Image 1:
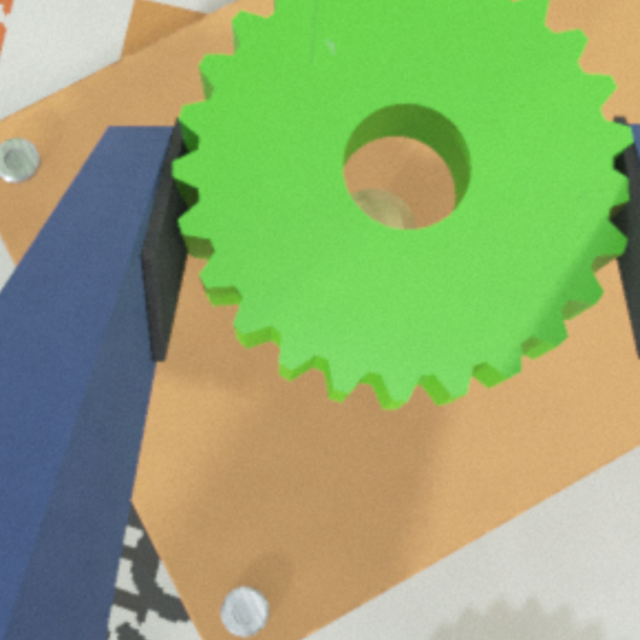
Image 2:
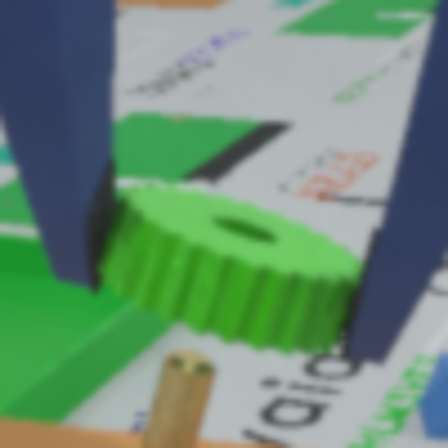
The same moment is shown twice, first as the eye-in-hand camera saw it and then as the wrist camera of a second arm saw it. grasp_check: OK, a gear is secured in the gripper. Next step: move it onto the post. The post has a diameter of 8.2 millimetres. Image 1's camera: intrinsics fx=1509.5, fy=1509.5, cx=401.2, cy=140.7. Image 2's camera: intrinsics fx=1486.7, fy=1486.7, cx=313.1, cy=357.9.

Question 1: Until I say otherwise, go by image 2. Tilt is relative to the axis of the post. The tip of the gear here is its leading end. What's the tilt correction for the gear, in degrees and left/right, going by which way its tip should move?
3° right

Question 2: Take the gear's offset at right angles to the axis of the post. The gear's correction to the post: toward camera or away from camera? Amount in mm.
Toward camera, 1 mm.

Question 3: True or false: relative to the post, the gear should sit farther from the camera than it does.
False

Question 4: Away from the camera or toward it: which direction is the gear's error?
Away from the camera.

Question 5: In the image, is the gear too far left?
No

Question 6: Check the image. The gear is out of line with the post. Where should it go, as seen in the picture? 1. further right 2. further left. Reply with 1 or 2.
2

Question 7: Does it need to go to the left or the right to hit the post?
left
